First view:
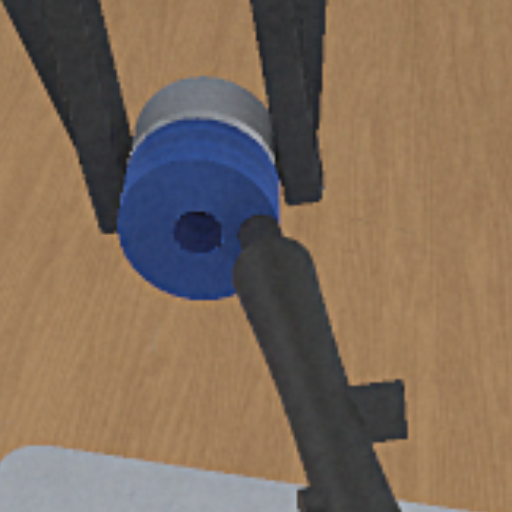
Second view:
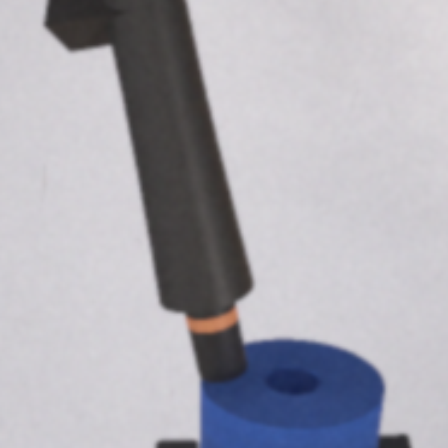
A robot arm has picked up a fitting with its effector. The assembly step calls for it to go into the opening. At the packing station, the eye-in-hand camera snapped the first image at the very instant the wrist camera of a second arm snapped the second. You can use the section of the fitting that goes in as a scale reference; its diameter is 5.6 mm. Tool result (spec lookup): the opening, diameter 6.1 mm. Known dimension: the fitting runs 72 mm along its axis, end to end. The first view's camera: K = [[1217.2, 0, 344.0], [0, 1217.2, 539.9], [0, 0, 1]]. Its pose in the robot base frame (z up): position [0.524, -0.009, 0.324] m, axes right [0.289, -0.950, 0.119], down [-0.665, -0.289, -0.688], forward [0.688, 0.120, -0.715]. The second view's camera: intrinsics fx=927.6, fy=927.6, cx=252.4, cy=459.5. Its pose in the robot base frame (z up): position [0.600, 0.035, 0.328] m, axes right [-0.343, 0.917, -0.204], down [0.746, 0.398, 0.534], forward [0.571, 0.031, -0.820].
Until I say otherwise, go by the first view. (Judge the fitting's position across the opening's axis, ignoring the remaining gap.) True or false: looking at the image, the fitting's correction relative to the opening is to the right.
False
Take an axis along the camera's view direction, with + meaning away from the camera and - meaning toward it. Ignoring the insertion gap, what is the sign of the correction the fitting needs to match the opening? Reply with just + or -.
+
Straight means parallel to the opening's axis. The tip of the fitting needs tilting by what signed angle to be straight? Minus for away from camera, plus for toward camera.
+2°
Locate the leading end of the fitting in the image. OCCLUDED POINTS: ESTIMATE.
(259,232)
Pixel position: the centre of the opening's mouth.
(198,233)
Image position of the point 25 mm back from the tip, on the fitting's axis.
(299,348)
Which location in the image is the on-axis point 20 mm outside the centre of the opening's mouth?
(188,327)
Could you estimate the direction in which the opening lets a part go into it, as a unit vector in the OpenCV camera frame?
[-0.03, -0.72, 0.70]
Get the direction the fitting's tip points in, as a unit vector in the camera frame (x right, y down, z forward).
[-0.23, -0.69, 0.68]
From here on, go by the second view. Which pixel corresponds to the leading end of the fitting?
(223,371)
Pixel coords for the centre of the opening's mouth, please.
(292,380)
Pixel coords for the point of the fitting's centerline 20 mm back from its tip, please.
(185,193)
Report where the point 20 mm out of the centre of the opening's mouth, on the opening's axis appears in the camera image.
(304,202)
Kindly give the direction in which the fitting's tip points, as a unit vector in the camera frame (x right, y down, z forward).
[0.17, 0.82, 0.54]
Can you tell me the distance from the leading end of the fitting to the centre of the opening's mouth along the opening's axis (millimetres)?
1 mm
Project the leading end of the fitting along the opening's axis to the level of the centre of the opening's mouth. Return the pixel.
(223,376)
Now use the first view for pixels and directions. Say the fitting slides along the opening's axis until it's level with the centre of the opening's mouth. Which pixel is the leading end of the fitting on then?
(259,229)
